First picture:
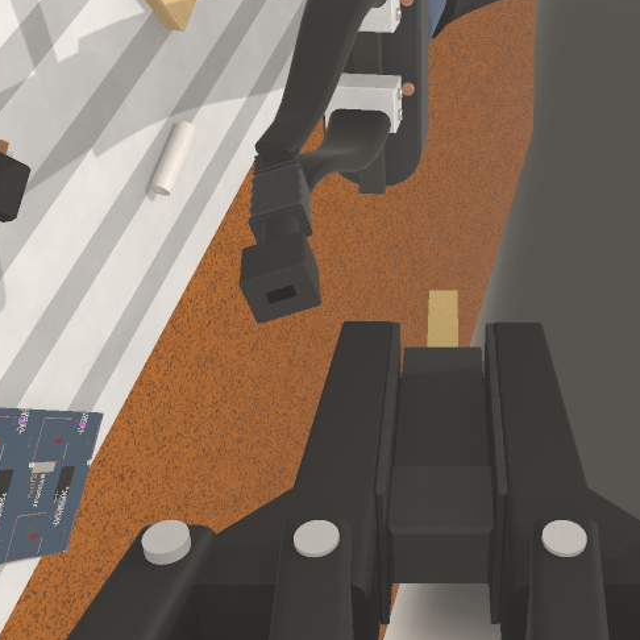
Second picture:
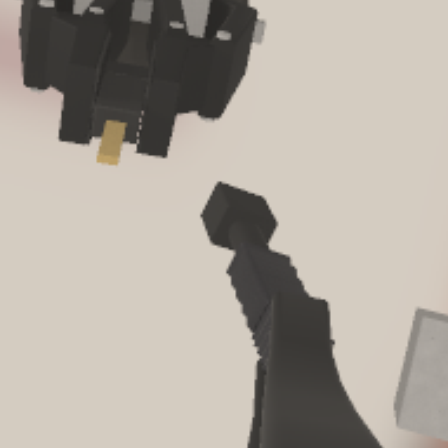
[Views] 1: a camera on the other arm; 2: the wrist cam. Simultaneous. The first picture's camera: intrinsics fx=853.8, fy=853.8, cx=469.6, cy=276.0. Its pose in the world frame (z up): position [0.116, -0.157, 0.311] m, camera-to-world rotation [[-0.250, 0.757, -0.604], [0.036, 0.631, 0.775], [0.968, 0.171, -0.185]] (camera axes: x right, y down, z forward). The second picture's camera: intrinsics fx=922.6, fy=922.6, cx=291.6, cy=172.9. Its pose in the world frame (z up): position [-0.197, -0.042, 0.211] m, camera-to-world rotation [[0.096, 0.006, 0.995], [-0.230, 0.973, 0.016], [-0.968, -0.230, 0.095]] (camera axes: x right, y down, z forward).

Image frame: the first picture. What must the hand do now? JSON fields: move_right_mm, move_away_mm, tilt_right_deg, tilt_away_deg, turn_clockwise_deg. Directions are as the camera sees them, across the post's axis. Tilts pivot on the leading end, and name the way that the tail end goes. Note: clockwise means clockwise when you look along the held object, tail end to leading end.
{"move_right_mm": 30.3, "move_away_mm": -9.9, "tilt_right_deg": 10, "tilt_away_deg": -1, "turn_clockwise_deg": -15}

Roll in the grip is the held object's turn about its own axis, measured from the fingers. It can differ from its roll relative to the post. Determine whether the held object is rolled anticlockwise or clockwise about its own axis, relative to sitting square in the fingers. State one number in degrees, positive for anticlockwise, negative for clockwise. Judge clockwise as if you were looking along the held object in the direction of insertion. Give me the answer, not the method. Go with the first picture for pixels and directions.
-15

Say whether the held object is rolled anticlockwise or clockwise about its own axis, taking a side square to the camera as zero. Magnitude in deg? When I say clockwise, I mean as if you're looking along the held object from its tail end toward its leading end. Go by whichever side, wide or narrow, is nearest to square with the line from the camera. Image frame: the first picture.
20° clockwise
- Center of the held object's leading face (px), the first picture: (280, 294)
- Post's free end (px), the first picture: (443, 295)
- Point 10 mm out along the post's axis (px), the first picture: (443, 269)
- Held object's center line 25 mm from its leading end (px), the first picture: (280, 235)
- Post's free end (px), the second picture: (107, 160)
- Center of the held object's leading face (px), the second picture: (232, 206)
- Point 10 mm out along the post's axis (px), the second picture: (103, 176)
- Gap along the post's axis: 6.8 mm
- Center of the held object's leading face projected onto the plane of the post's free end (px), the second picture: (231, 194)
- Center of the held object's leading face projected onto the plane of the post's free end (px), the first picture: (274, 312)
